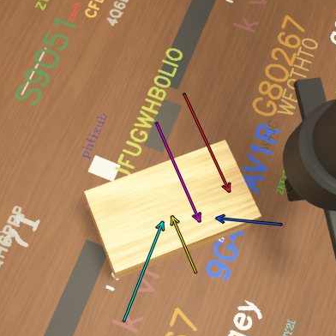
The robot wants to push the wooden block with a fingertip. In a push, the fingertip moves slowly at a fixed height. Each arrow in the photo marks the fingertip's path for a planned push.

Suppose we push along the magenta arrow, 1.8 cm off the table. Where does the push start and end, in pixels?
From (156, 123) to (199, 220)

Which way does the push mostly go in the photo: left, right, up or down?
down

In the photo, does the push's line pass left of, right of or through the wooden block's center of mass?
Right of it

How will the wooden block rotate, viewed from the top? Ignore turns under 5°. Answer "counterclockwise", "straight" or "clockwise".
clockwise
